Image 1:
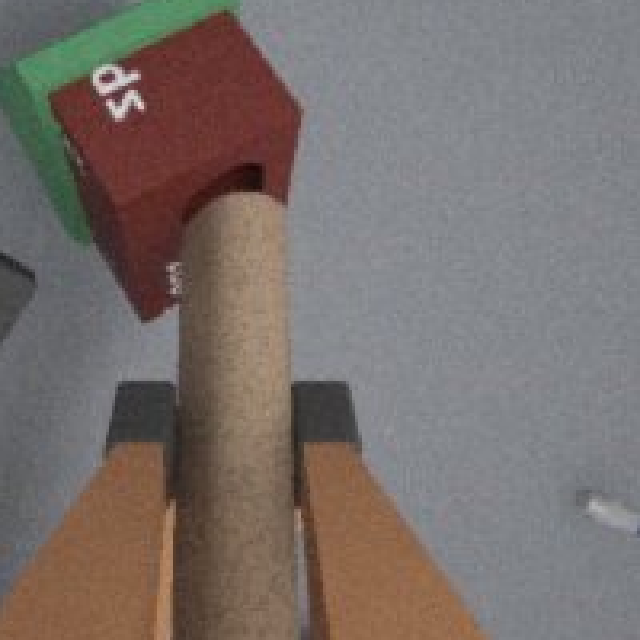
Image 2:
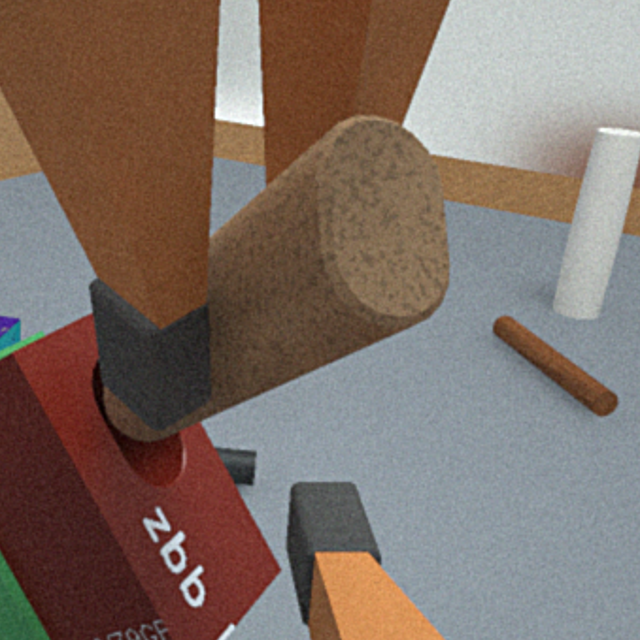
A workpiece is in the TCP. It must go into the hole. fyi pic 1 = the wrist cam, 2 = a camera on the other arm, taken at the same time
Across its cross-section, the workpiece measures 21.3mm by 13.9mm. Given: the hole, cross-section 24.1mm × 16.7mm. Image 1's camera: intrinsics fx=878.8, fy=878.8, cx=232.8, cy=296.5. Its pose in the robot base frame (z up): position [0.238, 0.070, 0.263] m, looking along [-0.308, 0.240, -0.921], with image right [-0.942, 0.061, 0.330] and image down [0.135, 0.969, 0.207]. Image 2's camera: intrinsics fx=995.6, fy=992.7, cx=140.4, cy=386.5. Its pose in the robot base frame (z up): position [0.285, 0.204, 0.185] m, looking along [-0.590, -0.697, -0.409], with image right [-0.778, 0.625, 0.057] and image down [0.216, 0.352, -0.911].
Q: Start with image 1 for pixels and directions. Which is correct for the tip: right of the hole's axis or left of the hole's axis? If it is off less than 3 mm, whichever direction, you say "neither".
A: neither

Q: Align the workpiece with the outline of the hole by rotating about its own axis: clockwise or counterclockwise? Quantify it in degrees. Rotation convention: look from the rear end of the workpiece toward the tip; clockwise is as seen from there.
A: Counterclockwise, 31.9°

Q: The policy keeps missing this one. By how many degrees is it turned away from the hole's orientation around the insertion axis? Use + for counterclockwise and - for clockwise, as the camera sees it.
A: -31.9°

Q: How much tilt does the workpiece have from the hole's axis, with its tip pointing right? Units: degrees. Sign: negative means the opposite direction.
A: 28.6

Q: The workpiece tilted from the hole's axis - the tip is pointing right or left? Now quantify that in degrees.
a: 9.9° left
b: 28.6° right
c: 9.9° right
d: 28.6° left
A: b

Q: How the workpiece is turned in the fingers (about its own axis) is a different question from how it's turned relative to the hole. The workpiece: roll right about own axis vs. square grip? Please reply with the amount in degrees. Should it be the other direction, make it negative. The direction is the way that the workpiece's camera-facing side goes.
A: 31.9

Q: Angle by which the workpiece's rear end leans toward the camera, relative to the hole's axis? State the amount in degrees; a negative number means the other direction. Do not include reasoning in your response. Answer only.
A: 13.6

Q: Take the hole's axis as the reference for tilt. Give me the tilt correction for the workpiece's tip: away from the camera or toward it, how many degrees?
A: Toward the camera, 13.6°

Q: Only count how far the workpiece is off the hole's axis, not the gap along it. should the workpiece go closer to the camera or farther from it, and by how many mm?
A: farther from the camera, 6 mm

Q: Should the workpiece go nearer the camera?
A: No

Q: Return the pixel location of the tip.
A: [233, 219]

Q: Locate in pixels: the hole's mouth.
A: [223, 205]

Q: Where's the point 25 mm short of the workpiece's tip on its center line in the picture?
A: [233, 356]

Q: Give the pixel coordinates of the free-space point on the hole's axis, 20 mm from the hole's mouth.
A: [282, 294]

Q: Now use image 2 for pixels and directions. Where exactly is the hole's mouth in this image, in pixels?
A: [140, 418]

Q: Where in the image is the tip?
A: [143, 376]

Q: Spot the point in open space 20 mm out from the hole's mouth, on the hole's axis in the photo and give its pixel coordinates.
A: [234, 374]

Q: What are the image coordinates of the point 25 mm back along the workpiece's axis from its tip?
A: [202, 338]

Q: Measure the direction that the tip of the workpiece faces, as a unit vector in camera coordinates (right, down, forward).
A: [-0.32, 0.20, 0.93]

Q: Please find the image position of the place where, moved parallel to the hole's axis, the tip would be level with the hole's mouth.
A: [117, 389]

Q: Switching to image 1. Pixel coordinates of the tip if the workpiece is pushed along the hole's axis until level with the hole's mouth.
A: [215, 193]
